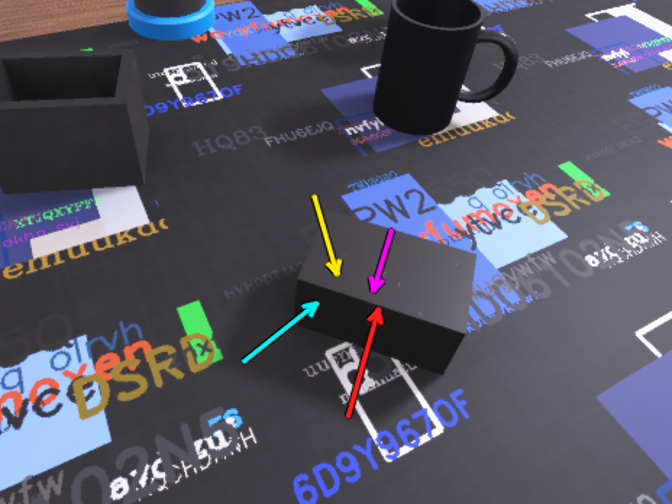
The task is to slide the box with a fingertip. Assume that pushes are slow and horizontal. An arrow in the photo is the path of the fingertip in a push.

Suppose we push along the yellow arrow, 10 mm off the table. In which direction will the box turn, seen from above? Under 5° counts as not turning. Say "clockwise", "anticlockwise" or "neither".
anticlockwise
